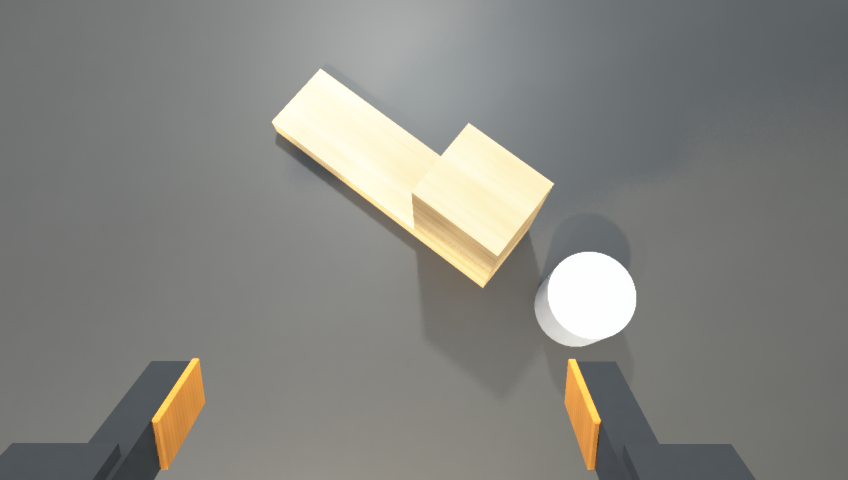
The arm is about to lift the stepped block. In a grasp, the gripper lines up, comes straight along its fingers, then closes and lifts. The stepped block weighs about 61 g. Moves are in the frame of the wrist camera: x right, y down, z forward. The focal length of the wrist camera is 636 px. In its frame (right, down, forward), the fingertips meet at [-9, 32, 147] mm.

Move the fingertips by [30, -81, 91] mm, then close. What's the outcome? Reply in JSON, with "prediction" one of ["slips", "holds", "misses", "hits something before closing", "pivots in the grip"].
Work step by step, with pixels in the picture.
Open fingertips: [367, 111] and [592, 111]
Their height above the table: 54 mm
Way in: clear.
The fingers overlap it by 11 mm from their tips.
They meet a corner or a slope.
That's too steep for friction to hold.
Answer: {"prediction": "slips"}

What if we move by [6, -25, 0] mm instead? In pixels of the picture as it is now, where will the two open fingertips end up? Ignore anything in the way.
[229, 274] and [592, 274]

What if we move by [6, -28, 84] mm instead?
[299, 251] and [529, 251]

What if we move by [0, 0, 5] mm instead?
[210, 375] and [561, 376]

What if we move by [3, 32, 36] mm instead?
[254, 464] and [547, 464]

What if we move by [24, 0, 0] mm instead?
[307, 380] and [670, 380]

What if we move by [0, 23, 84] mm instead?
[282, 393] and [514, 393]

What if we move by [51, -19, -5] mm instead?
[421, 299] and [798, 299]
